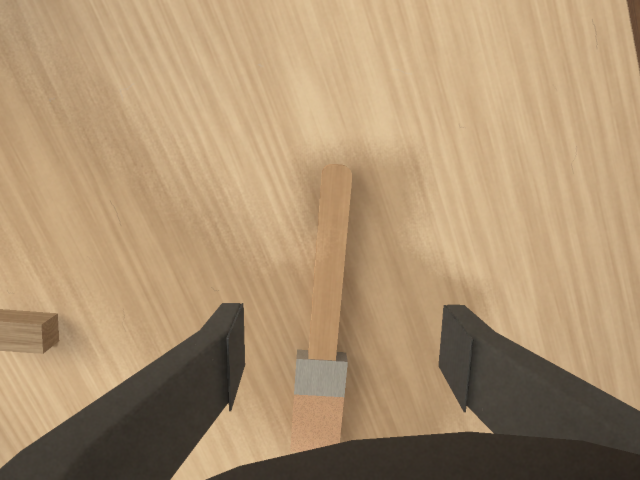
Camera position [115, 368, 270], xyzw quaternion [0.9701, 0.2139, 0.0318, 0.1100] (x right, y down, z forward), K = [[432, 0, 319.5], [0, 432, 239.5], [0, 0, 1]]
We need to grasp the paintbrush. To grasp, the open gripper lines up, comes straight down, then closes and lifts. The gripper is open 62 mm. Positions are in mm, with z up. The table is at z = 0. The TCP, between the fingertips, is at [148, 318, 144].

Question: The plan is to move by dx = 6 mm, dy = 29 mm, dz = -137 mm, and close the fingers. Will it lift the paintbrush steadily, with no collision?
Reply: Yes

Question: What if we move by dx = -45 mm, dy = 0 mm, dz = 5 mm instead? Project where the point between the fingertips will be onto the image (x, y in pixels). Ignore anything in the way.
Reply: [205, 283]

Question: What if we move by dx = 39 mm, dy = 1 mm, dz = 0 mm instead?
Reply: [453, 378]

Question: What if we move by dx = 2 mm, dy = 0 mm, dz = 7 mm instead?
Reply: [350, 347]

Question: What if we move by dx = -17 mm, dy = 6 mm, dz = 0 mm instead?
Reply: [301, 297]
